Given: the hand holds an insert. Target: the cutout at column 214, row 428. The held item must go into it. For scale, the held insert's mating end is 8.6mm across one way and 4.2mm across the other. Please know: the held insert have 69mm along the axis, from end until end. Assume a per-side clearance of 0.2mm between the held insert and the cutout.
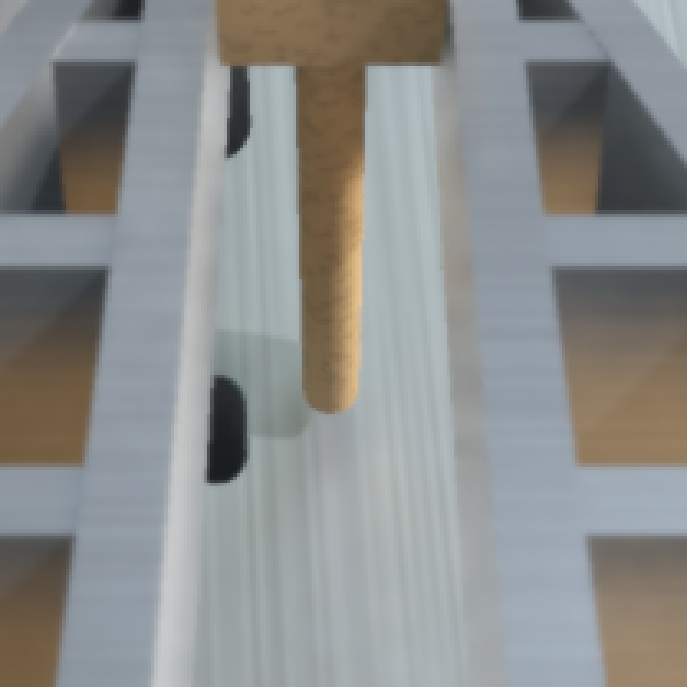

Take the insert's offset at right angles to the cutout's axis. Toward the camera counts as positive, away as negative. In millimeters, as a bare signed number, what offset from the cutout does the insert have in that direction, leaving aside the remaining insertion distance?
-2.3

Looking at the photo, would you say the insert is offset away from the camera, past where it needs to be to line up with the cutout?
Yes

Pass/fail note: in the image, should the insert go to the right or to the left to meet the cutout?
To the left

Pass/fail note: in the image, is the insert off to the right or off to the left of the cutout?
Off to the right

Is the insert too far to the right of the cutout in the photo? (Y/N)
Y

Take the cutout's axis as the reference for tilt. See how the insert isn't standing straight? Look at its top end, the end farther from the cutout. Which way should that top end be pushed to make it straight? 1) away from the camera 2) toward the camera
1

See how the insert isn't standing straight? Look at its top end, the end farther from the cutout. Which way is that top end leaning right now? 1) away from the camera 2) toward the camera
2

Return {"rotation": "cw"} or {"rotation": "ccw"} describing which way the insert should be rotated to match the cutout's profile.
{"rotation": "ccw"}
